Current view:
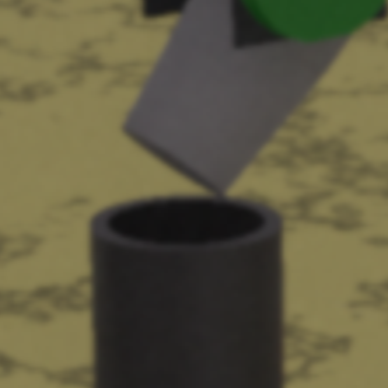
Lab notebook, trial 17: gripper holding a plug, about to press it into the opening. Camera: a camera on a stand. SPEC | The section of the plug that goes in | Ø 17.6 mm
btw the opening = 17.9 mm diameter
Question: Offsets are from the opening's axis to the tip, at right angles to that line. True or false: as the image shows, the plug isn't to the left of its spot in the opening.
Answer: False
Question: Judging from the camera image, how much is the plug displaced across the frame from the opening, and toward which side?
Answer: 1.4 mm toward the left
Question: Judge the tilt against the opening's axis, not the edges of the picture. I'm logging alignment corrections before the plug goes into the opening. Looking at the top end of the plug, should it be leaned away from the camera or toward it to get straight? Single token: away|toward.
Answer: toward
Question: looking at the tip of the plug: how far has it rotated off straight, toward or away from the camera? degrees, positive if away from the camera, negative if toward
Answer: -23°
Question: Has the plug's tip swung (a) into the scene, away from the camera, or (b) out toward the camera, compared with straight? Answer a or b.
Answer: b
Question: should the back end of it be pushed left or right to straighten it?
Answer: left
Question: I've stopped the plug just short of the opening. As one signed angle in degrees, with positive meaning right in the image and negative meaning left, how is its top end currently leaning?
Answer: 35°
